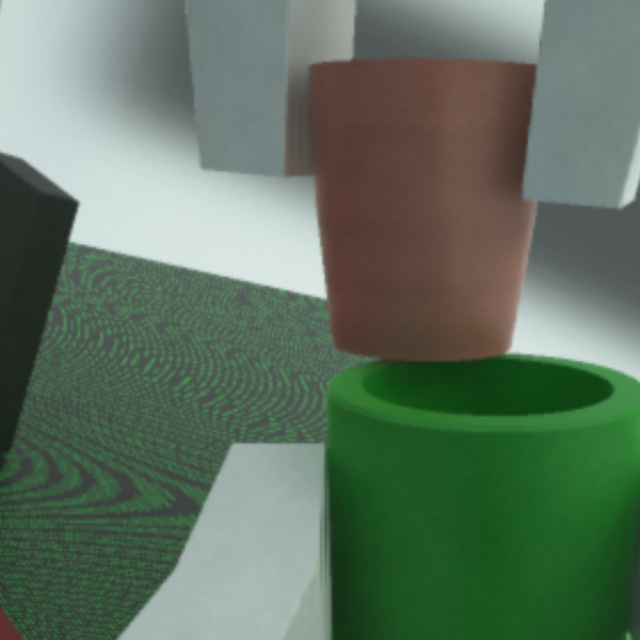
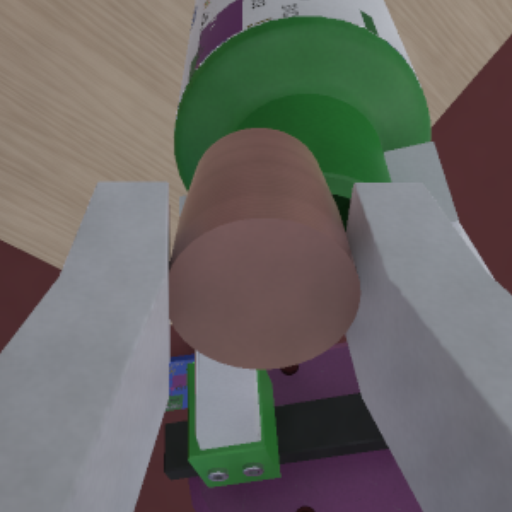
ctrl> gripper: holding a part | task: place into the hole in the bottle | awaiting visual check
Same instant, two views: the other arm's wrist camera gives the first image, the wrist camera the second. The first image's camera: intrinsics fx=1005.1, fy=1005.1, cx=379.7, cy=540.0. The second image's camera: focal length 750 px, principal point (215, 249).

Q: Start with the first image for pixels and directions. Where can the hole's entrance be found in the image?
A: (486, 383)
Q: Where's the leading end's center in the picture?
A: (421, 343)
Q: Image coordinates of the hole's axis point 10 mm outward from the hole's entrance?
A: (491, 259)
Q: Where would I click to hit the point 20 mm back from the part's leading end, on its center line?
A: (428, 117)
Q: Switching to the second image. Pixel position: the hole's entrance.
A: (313, 254)
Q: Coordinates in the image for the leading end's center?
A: (257, 185)
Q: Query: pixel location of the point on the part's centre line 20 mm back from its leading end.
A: (261, 277)
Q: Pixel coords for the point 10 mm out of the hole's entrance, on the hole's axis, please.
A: (318, 299)
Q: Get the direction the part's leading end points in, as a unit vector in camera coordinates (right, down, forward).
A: [0.02, -0.58, 0.81]
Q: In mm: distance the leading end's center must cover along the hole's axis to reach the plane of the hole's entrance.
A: 1 mm
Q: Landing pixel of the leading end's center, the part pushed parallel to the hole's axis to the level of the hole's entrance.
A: (257, 183)
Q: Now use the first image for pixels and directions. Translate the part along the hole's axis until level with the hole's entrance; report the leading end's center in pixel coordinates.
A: (421, 350)
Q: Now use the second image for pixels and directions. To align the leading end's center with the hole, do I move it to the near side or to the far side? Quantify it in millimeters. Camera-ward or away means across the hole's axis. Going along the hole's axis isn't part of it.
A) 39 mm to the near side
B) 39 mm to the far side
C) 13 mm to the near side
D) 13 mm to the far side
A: D
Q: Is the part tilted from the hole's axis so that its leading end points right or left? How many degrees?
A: Left, 1 deg
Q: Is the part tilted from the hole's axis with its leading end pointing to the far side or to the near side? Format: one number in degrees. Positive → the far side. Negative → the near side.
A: 1
